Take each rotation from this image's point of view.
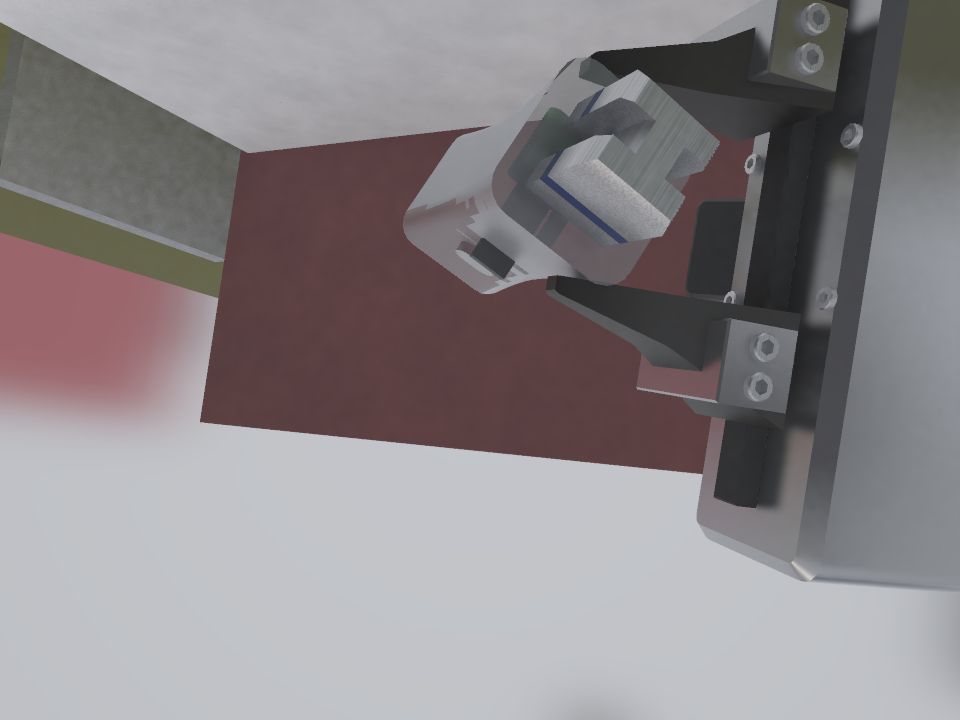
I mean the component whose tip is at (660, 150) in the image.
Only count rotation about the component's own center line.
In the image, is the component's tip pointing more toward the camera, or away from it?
Toward
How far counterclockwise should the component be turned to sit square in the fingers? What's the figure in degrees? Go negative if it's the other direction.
25.2
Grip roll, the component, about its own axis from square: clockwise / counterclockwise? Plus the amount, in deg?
Clockwise, 25.2°
